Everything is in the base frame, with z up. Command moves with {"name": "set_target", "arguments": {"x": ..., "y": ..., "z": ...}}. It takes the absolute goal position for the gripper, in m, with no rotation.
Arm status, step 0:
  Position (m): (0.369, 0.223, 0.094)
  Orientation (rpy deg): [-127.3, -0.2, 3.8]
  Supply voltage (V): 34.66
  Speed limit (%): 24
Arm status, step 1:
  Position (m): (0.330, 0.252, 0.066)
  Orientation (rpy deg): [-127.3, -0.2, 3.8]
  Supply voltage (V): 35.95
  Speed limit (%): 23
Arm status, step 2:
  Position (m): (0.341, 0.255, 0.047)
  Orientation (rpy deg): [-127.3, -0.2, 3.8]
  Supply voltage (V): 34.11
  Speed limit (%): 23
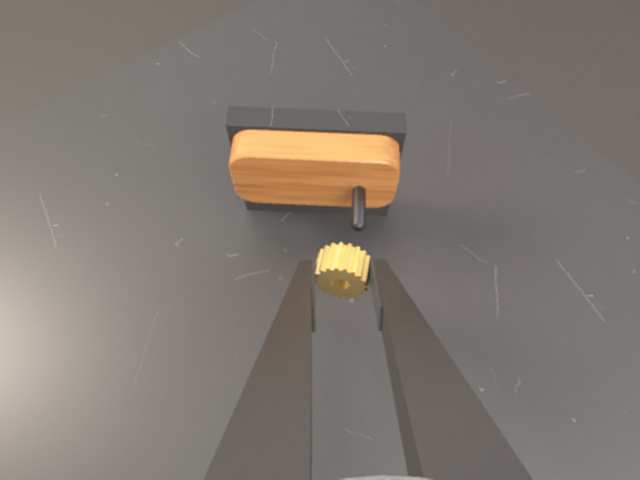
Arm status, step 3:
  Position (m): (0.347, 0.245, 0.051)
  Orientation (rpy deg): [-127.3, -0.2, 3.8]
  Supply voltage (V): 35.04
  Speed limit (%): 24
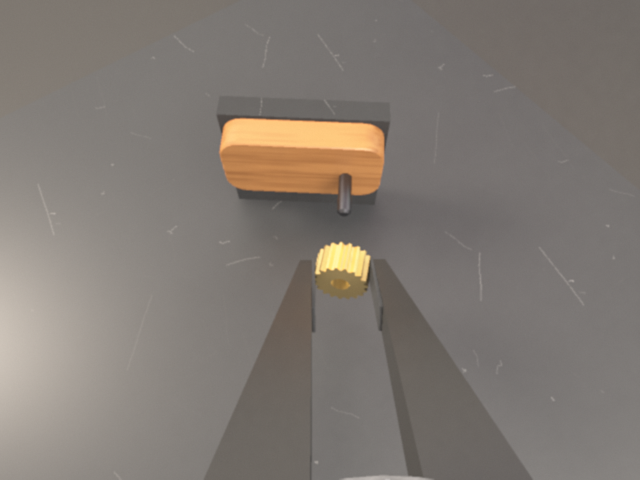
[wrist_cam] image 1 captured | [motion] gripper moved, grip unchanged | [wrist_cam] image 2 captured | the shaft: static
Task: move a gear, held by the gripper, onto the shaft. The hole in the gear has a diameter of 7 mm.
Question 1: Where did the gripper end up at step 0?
(0.369, 0.223, 0.094)

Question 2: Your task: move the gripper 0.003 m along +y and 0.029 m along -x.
{"name": "set_target", "arguments": {"x": 0.318, "y": 0.248, "z": 0.051}}
